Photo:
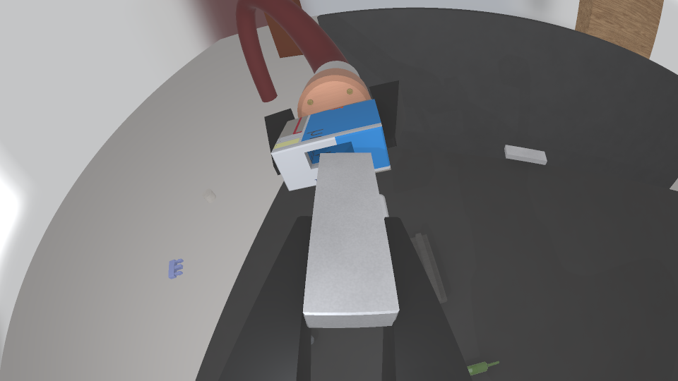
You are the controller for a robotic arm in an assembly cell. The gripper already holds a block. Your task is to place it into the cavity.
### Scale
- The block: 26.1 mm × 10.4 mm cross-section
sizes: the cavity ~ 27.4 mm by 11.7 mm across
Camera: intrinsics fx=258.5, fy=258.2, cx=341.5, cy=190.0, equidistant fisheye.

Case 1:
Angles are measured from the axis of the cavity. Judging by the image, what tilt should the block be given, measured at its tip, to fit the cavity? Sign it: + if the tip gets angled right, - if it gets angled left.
2°

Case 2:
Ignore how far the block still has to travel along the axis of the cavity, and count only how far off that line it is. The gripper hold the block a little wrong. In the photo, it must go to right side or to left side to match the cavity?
Left side

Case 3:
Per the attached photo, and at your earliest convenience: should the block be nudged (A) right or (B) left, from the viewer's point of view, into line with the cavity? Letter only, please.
B

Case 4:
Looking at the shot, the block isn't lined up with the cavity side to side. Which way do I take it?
Left

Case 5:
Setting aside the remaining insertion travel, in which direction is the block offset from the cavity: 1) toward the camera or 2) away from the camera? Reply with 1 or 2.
1

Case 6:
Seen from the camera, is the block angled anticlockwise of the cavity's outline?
No

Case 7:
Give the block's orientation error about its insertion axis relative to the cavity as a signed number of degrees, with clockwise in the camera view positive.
15°

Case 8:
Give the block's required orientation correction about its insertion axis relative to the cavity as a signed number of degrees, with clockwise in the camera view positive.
-15°
